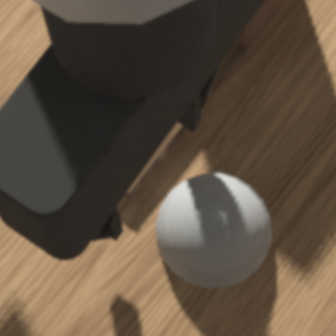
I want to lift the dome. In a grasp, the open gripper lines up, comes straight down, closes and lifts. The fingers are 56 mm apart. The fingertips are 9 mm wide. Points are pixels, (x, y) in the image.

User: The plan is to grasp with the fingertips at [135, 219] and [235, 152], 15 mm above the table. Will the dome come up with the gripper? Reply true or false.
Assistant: false
